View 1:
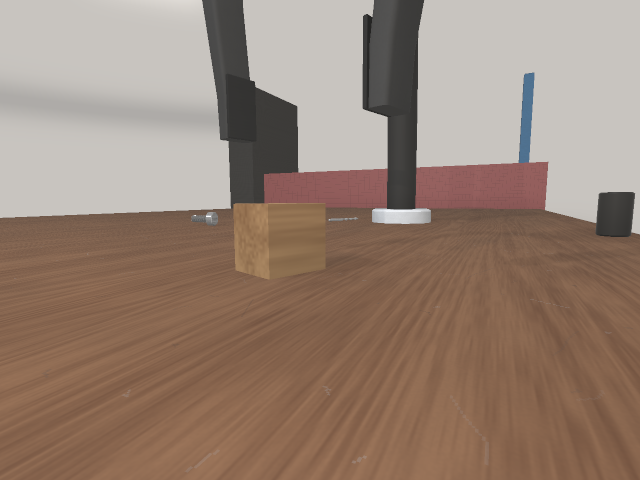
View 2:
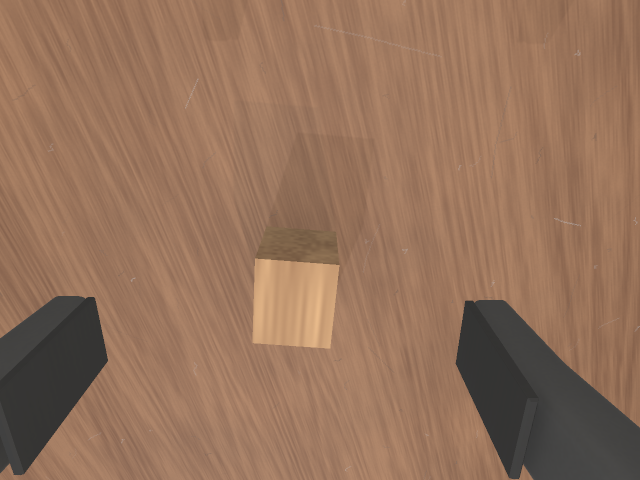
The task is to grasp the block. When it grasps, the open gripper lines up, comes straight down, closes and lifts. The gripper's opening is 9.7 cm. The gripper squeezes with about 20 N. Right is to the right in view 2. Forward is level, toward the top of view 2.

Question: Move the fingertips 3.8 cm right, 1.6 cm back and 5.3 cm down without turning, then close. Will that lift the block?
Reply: No.

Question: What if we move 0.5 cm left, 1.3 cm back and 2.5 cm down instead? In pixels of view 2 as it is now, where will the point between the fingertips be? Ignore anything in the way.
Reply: (275, 322)

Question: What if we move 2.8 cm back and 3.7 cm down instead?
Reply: (292, 338)
